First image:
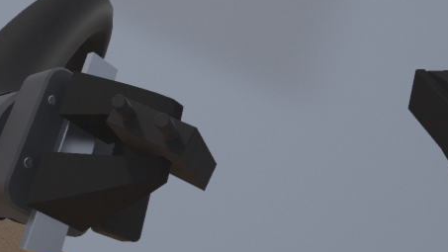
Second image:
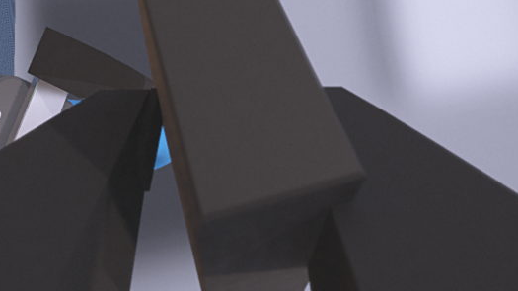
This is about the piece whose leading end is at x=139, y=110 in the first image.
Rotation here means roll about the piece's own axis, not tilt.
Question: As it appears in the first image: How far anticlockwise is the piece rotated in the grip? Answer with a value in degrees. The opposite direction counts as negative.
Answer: -16

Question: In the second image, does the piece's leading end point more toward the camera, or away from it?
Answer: Away

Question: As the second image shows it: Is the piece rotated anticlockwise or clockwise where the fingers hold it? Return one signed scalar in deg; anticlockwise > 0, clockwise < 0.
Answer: 16
